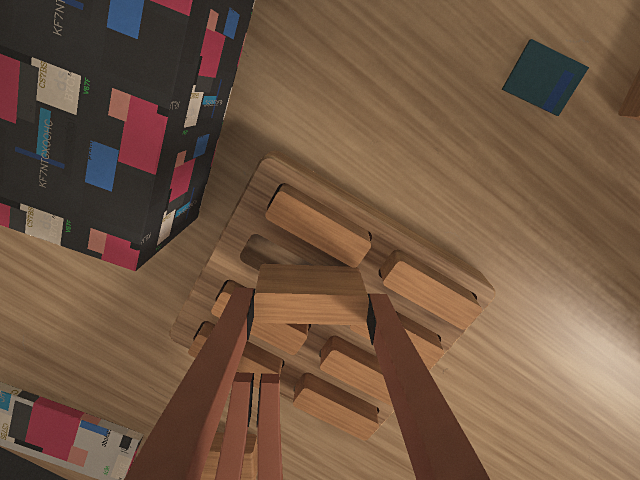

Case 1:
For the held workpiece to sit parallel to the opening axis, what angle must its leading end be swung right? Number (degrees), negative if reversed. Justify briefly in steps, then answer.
Leading end at [309, 278]
20 mm back along its center line: [310, 298]
If it were straight, that would be at [306, 297]
The difference has a component of 4.3 px right
At about 2.05 px/mm, that's 4.3 / 2.05 = 2.1 mm
Its back end leans asin(2.1 / 20) = 6° that way, so its leading end points left
Answer: 6

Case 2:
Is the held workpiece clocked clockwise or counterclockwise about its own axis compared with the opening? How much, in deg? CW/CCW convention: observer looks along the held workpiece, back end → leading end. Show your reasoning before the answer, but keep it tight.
Across its leading end, its midline runs from [259, 277] to [358, 280]
Matched to the opening, that would run from [265, 257] to [351, 299]
So it's rolled about 27° counterclockwise
Answer: 27° counterclockwise

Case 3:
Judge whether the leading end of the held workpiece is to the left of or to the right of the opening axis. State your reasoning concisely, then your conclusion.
Leading end at [309, 278], opening at [290, 270]
Gap along the axis ≈ 5.3 mm
Pushed straight in, it lands at [310, 274]
Its miss has a component of 20.7 px right
Scale that way ≈ 1.82 px/mm
Offset = 20.7 / 1.82 = 11.4 mm
Answer: right
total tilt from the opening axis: 6°
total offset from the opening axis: 11.3 mm
